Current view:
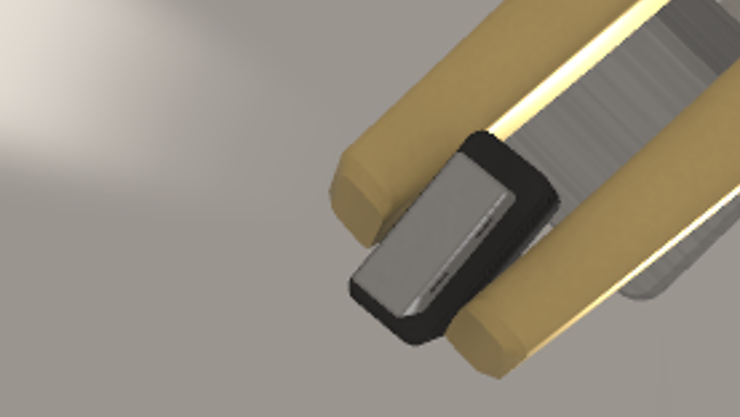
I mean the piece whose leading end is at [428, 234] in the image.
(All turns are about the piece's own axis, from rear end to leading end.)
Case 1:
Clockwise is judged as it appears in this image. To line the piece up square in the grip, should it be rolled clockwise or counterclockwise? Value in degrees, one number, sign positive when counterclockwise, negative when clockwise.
-8
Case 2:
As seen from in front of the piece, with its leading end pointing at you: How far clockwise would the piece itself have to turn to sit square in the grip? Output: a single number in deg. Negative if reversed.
8
